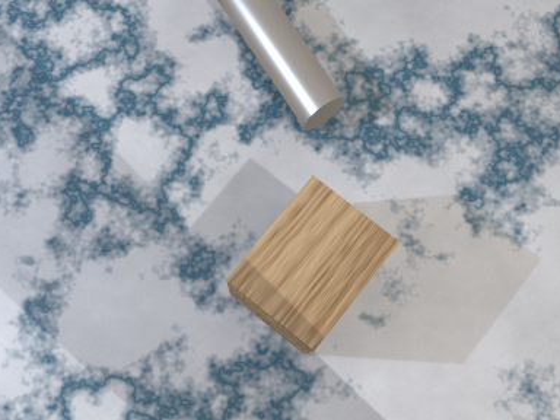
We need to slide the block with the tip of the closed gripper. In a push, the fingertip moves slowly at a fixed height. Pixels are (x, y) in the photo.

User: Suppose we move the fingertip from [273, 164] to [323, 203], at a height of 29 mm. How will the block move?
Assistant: It slides, and turns clockwise by about 25° (seen from above).

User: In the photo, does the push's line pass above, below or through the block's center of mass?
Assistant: Above it

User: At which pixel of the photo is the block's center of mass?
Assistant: [307, 271]
